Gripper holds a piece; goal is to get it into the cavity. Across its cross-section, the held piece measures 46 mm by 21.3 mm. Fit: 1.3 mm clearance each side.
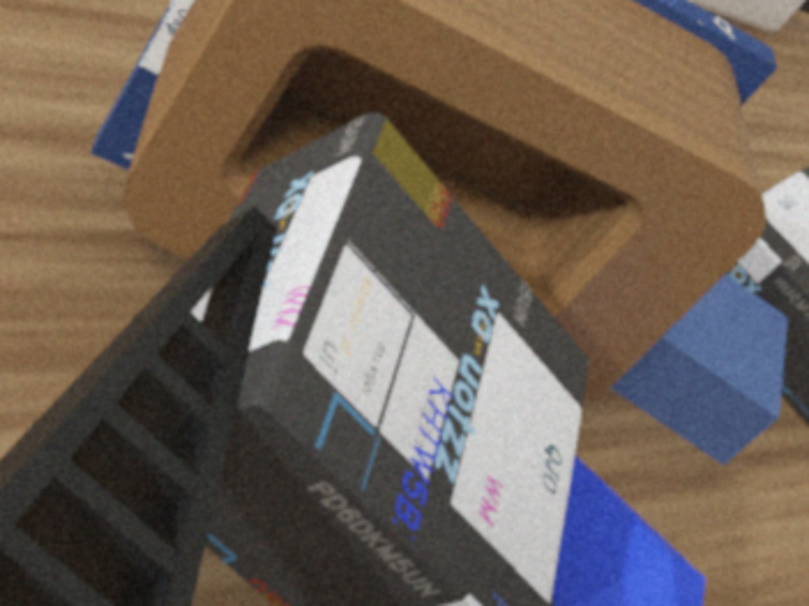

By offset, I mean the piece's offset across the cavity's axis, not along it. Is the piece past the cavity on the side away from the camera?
Yes
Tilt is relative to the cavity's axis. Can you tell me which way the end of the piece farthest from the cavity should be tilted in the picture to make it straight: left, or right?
Right
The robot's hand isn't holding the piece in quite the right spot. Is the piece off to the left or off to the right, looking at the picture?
It's off to the left.
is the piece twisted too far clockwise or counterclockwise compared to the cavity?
clockwise
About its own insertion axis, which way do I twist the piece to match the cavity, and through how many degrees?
Counterclockwise, through 22 degrees.
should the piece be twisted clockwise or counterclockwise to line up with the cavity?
counterclockwise
